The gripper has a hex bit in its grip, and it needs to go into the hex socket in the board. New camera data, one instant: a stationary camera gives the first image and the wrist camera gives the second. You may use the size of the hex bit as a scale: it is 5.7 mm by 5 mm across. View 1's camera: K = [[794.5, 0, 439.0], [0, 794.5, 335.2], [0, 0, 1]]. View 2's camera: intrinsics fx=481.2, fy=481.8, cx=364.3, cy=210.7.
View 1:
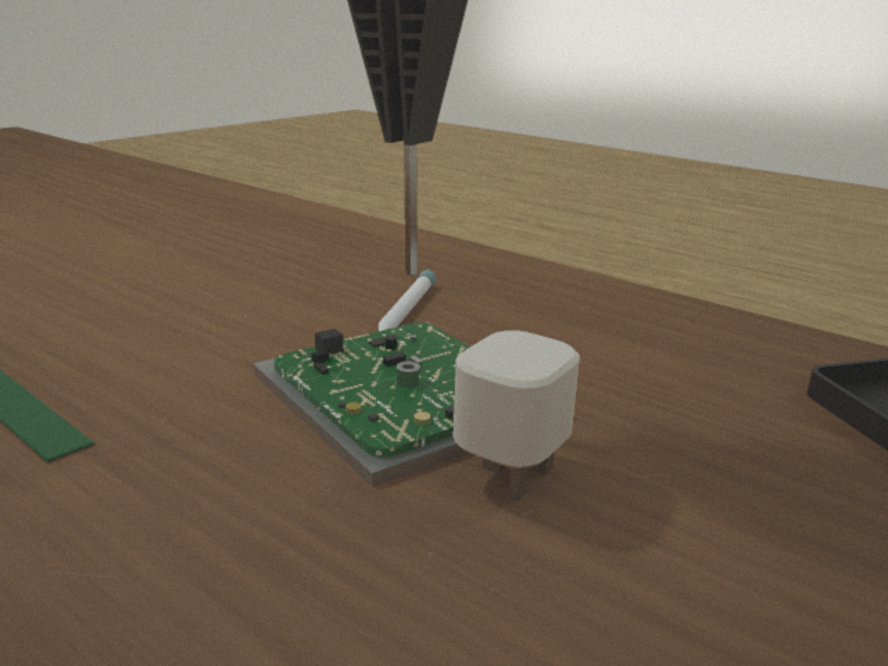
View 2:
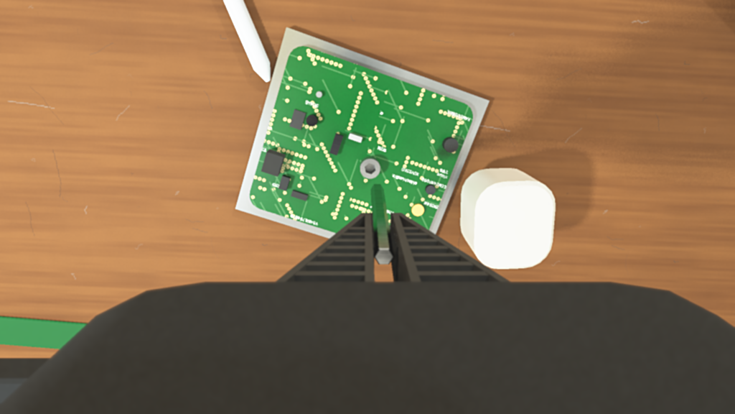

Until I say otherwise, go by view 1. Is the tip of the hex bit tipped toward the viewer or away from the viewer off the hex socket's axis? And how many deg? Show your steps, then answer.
If it were straight, the hex bit would be seen about 71° from end-on
It's seen about 71° from end-on
Its tail end leans 71 - 71 = 0°
Final answer: 0°

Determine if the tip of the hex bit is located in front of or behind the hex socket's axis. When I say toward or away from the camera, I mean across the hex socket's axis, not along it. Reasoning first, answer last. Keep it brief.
Tip at (411,273), hex socket at (408,366)
Gap along the axis ≈ 44.1 mm
Pushed straight in, it lands at (410,367)
Its miss has a component of 1.3 px toward the viewer
Scale that way ≈ 0.98 px/mm
Offset = 1.3 / 0.98 = 1.3 mm
Final answer: in front

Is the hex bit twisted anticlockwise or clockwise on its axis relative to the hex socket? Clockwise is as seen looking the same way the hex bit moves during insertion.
anticlockwise
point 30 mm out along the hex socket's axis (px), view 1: (409,303)
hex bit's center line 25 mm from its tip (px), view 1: (411,215)
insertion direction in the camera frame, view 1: [-0.03, 0.92, 0.40]
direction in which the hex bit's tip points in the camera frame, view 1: [0.00, 0.92, 0.39]
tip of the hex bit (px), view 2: (377,189)
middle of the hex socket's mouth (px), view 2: (370,168)
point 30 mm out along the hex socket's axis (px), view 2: (372,181)
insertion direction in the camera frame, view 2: [-0.02, -0.28, 0.96]
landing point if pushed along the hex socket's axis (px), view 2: (373,169)

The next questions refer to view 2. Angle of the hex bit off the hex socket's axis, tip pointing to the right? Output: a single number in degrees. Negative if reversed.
+1

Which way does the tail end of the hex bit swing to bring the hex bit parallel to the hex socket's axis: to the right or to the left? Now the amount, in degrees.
right, 1°

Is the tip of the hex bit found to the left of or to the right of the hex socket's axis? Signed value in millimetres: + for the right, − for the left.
+1.6

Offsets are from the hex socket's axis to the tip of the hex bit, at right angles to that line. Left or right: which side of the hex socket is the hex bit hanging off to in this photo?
right
